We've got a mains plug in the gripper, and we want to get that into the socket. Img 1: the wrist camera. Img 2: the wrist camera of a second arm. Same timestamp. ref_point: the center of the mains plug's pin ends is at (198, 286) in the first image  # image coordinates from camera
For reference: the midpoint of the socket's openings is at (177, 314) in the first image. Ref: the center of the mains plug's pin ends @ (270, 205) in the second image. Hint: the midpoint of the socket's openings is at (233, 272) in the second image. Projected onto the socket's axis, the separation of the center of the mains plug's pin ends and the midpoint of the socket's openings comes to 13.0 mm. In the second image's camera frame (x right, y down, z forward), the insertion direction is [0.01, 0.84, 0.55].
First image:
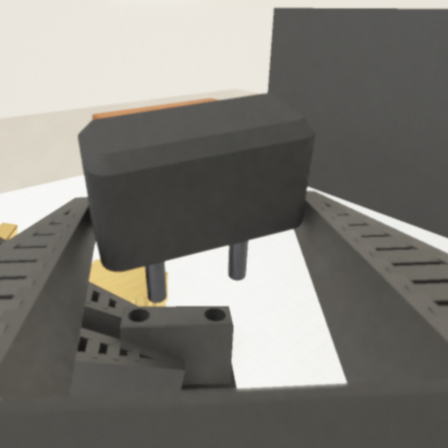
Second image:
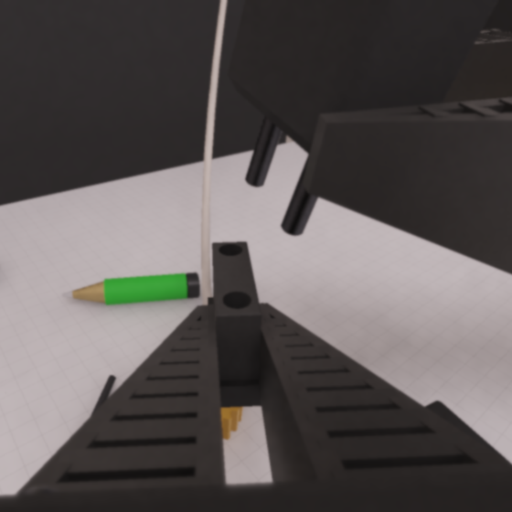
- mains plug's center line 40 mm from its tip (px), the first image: (196, 127)
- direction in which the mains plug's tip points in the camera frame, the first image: [0.02, 0.86, 0.52]
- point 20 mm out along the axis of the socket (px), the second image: (234, 180)
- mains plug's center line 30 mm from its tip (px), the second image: (331, 39)
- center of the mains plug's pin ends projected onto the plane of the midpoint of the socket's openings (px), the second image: (267, 260)
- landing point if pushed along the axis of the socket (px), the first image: (196, 335)
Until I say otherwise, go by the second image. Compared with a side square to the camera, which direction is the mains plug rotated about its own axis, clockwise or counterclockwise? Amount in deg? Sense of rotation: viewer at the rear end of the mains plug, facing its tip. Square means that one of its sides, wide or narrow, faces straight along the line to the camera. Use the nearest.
counterclockwise, 32°
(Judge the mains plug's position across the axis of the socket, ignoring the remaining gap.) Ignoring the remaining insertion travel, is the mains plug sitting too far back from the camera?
Yes.
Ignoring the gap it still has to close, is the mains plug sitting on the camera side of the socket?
No
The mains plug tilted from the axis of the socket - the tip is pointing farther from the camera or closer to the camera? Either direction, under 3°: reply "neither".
neither
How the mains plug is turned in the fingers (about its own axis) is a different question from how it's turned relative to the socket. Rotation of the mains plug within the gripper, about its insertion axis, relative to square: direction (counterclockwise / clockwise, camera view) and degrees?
counterclockwise, 16°
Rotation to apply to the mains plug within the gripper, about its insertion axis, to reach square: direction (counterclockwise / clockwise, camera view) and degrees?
clockwise, 16°
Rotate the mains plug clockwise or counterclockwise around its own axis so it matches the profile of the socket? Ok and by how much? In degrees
clockwise, 16°
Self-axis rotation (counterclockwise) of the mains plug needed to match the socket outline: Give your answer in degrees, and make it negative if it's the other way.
-16
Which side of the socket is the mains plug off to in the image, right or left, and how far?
Right, 7.1 mm
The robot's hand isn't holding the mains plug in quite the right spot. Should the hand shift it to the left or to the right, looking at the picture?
It should shift it to the left.
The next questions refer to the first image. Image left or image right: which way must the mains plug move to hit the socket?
Image left
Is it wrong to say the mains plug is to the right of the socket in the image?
No
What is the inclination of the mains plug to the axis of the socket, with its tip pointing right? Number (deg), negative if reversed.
2
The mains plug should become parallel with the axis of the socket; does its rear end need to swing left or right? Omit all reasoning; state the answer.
right
